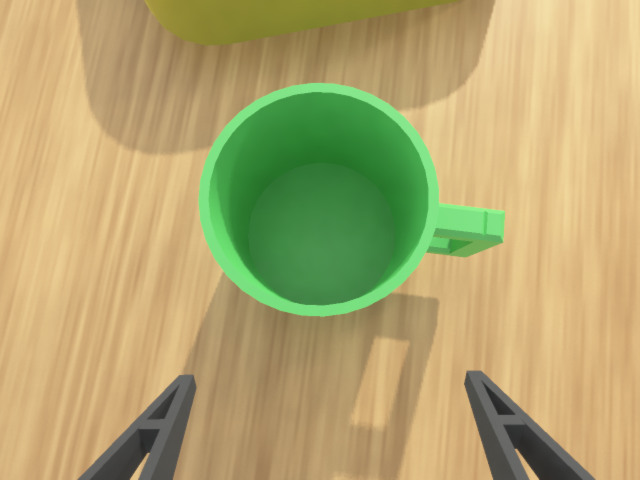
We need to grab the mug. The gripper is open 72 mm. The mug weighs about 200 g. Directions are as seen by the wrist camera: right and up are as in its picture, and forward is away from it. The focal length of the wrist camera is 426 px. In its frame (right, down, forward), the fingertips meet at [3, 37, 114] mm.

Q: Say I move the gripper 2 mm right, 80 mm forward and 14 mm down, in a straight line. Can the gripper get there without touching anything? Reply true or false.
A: true

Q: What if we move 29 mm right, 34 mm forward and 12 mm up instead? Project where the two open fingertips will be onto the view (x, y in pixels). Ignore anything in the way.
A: [307, 315] and [516, 312]

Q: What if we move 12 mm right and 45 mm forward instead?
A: [263, 341] and [457, 338]

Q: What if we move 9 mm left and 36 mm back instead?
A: [88, 446] and [484, 441]

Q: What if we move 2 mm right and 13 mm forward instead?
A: [216, 366] and [458, 363]
